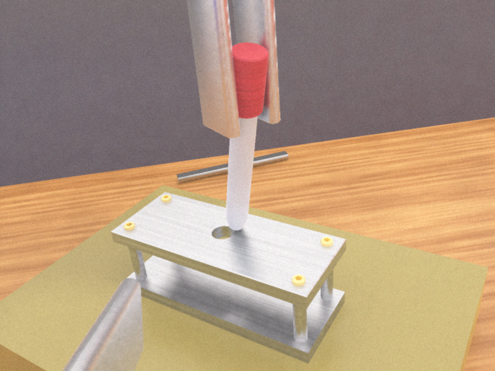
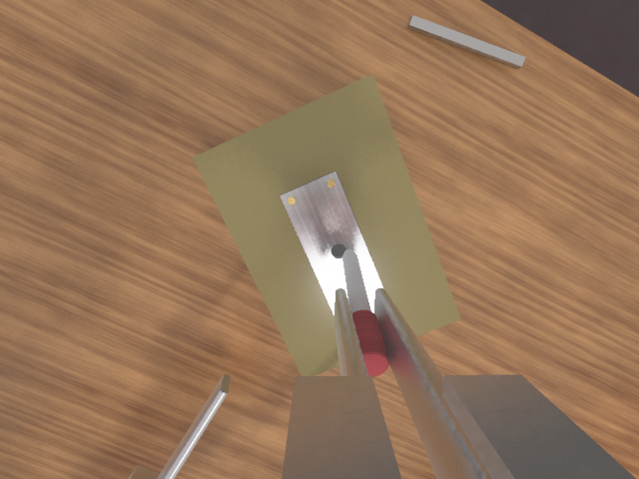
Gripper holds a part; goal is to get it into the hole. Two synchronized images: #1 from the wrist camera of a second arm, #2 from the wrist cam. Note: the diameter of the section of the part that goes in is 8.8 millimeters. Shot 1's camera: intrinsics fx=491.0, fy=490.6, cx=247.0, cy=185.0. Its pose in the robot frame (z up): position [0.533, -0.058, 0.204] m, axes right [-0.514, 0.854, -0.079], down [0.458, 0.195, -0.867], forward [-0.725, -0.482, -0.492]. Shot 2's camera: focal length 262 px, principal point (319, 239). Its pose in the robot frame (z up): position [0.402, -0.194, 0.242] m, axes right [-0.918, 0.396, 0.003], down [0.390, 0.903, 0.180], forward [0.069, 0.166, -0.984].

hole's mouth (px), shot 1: (222, 232)
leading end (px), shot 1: (236, 224)
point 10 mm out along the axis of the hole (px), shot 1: (220, 211)
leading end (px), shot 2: (349, 253)
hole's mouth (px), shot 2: (338, 251)
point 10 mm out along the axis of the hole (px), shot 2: (340, 255)
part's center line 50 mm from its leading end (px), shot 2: (360, 311)
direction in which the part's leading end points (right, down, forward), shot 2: [0.01, -0.43, 0.90]
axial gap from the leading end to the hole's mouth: 1.5 mm
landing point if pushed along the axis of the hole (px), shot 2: (348, 253)
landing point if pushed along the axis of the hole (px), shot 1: (236, 227)

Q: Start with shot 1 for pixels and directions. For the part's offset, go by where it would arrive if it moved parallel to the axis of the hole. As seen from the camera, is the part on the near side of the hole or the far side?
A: far

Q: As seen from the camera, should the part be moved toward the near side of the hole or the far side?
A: near

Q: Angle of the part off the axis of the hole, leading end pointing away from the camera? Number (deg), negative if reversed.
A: 13

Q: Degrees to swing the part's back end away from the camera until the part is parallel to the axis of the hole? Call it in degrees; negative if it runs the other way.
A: 13

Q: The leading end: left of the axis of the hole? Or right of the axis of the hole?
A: right

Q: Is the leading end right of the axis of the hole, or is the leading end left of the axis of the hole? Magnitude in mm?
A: right, 5.6 mm

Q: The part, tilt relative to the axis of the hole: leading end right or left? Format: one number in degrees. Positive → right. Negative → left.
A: -7

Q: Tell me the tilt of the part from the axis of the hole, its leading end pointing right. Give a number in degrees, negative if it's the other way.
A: -7

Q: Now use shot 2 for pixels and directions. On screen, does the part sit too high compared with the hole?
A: No

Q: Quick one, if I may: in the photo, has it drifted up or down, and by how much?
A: Down, 1.0 mm

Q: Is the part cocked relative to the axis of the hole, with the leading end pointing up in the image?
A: yes
